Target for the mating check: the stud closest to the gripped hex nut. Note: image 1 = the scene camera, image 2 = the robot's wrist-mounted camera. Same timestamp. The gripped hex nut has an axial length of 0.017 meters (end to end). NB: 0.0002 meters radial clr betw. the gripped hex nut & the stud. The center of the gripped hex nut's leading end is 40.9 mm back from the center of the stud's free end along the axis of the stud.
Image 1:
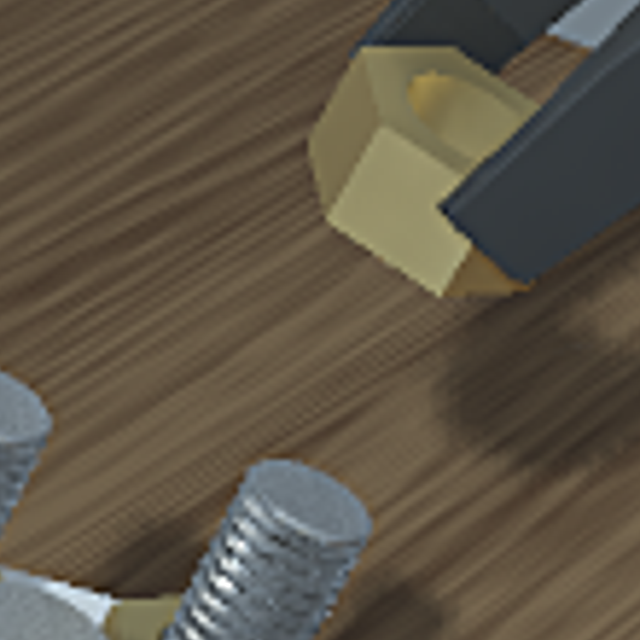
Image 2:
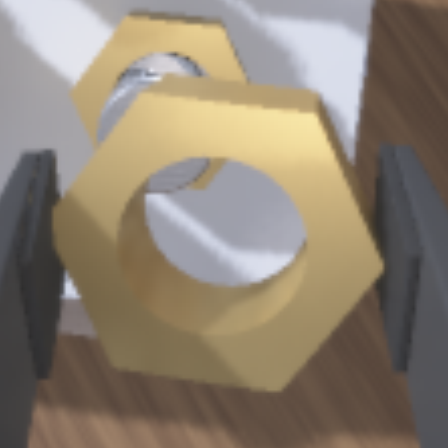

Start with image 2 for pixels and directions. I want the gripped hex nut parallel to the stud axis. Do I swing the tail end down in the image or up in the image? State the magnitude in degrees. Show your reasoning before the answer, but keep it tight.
Leading end at (227, 208)
10 mm back along its center line: (218, 230)
If it were straight, that would be at (229, 232)
The difference has a component of 1.4 px up in the image
At about 8.28 px/mm, that's 1.4 / 8.28 = 0.2 mm
Its tail end leans asin(0.2 / 10) = 1° that way, so its leading end points down in the image
Answer: Down, 1°
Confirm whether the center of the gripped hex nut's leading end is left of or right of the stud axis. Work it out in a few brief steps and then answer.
Leading end at (227, 208), stud at (156, 137)
Gap along the axis ≈ 40.9 mm
Pushed straight on, it lands at (224, 139)
Its miss has a component of 67.7 px right
Scale that way ≈ 6.22 px/mm
Offset = 67.7 / 6.22 = 10.9 mm
Answer: Right
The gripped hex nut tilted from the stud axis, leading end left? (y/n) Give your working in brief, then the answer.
Leading end at (227, 208)
10 mm back along its center line: (218, 230)
If it were straight, that would be at (229, 232)
The difference has a component of 10.4 px left
At about 8.88 px/mm, that's 10.4 / 8.88 = 1.2 mm
Its tail end leans asin(1.2 / 10) = 7° that way, so its leading end points right
Answer: No
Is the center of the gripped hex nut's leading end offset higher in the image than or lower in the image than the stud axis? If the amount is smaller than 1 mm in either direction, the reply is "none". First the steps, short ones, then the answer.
Leading end at (227, 208), stud at (156, 137)
Gap along the axis ≈ 40.9 mm
Pushed straight on, it lands at (224, 139)
Its miss has a component of 1.5 px down in the image
Scale that way ≈ 6.0 px/mm
Offset = 1.5 / 6.0 = 0.2 mm
Answer: none
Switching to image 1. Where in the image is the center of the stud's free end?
(312, 498)
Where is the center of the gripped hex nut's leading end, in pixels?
(417, 218)
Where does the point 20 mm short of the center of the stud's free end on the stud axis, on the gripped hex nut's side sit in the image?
(373, 383)
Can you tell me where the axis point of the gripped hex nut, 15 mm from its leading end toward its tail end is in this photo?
(467, 133)
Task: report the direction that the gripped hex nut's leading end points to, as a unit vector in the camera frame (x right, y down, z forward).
[-0.48, 0.67, 0.57]
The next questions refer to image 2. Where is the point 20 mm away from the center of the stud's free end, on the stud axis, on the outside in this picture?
(148, 166)
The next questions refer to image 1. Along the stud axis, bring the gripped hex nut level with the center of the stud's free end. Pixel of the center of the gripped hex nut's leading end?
(292, 455)
